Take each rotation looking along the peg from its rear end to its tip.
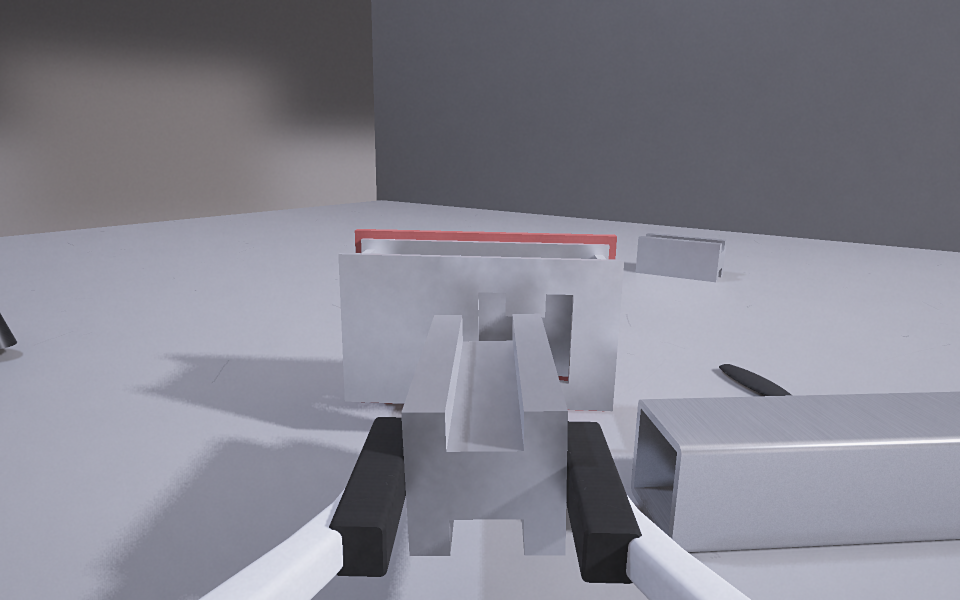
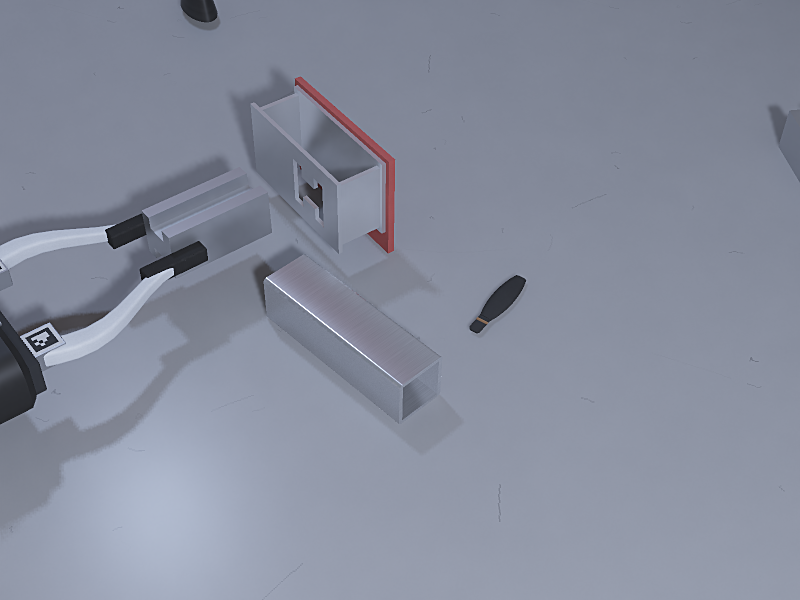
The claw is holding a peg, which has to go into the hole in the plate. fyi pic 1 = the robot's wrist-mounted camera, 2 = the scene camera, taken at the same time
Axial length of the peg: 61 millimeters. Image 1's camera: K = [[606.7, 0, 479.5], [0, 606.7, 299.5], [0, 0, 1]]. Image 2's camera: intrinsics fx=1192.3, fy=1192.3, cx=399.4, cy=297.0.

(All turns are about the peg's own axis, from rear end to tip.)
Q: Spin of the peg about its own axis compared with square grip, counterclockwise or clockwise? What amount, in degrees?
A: 2.1 degrees counterclockwise
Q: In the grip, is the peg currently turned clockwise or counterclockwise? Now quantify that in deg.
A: 2.1 degrees counterclockwise
